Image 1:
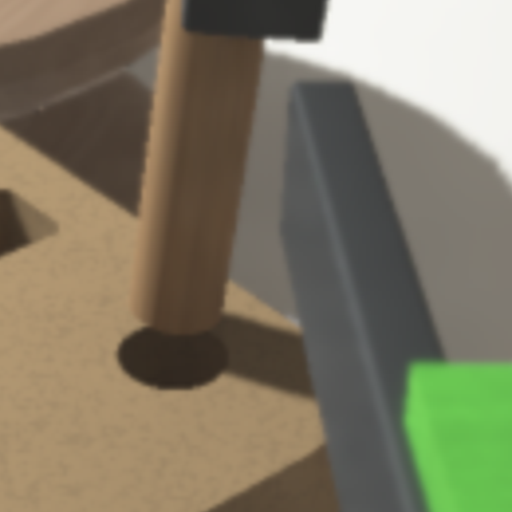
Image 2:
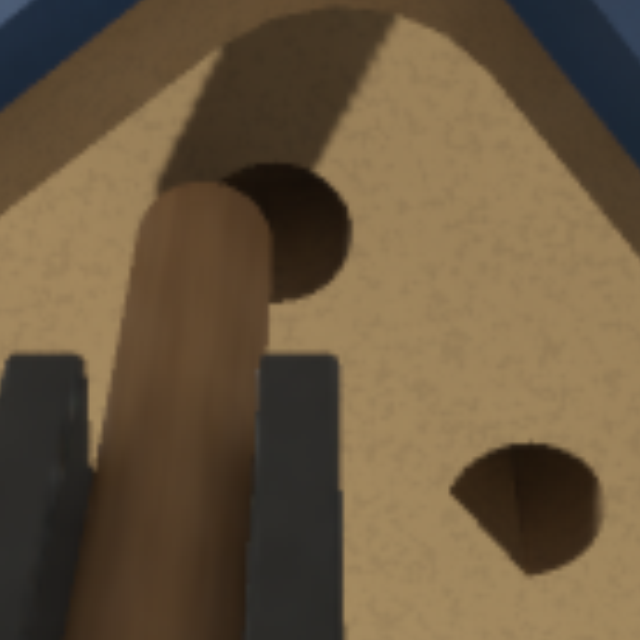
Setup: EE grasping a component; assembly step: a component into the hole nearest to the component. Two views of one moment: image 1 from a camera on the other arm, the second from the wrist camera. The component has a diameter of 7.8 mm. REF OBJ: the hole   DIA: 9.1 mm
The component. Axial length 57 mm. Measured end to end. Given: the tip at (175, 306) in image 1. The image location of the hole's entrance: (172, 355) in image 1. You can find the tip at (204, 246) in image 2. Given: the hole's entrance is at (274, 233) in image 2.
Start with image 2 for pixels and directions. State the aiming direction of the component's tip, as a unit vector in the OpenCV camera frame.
[0.00, -0.47, 0.88]

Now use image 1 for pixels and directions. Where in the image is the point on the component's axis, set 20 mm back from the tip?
(206, 92)

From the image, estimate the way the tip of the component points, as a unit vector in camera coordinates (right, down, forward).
[-0.08, 0.85, 0.52]

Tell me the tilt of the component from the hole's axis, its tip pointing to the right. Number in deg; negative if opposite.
-5

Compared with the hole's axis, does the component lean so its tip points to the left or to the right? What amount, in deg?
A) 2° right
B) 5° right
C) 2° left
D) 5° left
D

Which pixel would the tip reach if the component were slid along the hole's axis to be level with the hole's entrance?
(174, 326)

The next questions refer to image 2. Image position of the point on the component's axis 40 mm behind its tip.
(162, 617)

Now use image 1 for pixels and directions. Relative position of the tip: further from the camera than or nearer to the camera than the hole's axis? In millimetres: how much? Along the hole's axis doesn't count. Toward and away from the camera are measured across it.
Further, 4.0 mm

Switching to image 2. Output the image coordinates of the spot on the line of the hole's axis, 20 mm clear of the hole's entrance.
(270, 418)

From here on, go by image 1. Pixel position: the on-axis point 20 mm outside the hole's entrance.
(179, 142)

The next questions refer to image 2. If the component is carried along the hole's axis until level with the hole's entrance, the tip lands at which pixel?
(205, 229)

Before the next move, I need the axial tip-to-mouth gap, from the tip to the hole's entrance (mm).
2.0 mm

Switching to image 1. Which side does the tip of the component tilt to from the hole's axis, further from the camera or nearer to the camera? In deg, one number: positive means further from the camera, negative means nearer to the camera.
-1

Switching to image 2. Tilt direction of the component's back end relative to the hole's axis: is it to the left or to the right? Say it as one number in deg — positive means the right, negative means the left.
-1

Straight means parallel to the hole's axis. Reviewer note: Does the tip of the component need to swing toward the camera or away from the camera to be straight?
The tip needs to swing 5° toward the camera.

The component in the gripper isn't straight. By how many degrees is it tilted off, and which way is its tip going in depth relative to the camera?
5°, tip away from the camera
